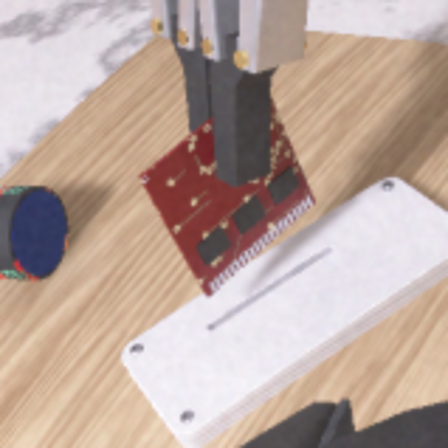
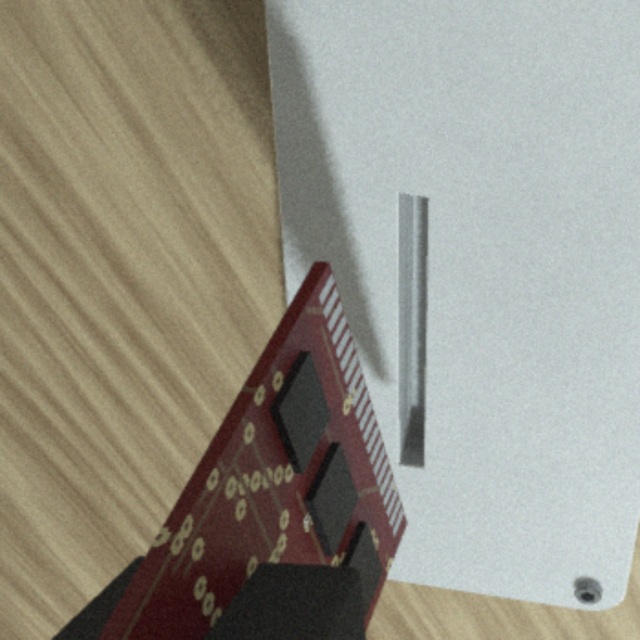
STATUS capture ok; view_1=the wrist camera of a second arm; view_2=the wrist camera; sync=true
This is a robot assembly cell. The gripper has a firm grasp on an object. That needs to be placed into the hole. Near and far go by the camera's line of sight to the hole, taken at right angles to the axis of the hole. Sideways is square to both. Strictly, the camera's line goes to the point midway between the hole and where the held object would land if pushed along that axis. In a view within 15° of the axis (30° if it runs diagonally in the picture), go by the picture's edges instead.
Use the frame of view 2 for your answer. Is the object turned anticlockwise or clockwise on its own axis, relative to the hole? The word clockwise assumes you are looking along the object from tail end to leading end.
Anticlockwise

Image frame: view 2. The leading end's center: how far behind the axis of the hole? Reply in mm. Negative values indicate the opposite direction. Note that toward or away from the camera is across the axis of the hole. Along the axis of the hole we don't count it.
-1.7

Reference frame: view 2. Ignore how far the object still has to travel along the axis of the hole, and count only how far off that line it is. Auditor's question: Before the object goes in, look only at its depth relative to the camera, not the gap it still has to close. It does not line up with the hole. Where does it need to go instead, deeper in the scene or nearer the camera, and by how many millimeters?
Deeper in the scene, 1.7 mm

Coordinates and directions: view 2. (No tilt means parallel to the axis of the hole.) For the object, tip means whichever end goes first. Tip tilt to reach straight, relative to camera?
3.7° away from the camera.

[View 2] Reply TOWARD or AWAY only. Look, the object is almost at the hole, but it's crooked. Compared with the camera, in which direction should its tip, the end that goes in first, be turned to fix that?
AWAY
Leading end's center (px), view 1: [261, 248]
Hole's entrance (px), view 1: [271, 286]
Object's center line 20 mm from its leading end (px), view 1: [237, 199]
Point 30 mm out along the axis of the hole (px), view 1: [240, 211]
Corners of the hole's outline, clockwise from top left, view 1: [205, 325], [330, 243], [335, 248], [210, 331]
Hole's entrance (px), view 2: [411, 342]
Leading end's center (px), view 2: [366, 404]
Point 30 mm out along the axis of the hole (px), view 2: [327, 532]
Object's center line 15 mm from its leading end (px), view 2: [317, 510]
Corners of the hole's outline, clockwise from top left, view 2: [398, 193], [427, 198], [423, 467], [398, 463]
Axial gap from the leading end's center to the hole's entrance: 13.3 mm
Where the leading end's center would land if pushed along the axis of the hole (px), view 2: [401, 328]
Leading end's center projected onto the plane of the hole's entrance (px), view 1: [274, 280]
